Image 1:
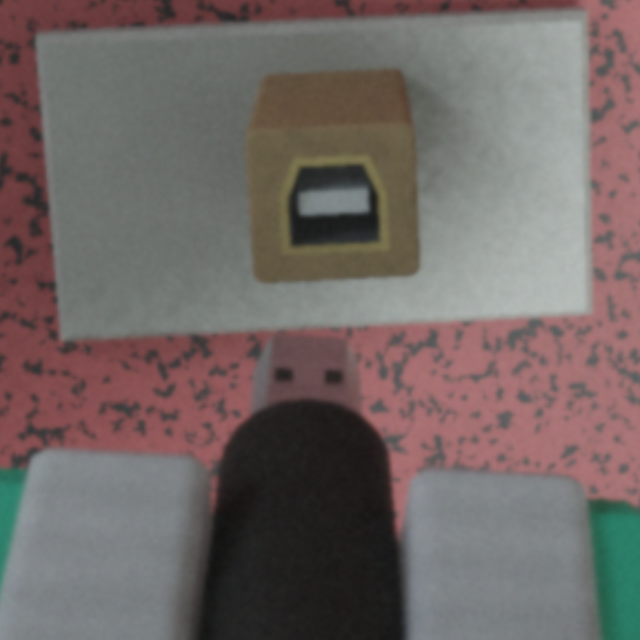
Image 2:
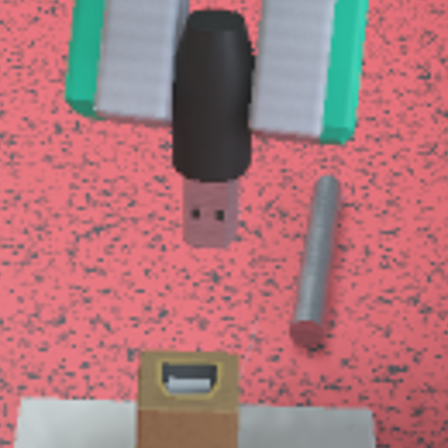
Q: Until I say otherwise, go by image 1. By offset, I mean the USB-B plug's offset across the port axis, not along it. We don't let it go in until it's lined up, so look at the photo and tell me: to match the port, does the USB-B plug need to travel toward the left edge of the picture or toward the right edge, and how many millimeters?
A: Toward the right edge, 1.6 mm
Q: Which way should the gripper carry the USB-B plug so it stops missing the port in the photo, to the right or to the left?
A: It should carry it to the right.
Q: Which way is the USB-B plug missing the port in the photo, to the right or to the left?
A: It's missing it to the left.
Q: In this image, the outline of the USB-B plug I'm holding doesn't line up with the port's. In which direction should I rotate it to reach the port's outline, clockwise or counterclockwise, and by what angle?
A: Counterclockwise, 6.2°.
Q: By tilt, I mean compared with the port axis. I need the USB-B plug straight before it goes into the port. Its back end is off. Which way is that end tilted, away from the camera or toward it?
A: Away from the camera.
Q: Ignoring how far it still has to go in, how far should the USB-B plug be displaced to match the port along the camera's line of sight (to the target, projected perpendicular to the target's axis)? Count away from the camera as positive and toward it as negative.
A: -5.9 mm
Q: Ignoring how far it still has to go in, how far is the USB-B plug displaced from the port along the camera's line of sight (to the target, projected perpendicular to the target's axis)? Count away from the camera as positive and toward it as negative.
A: +5.9 mm
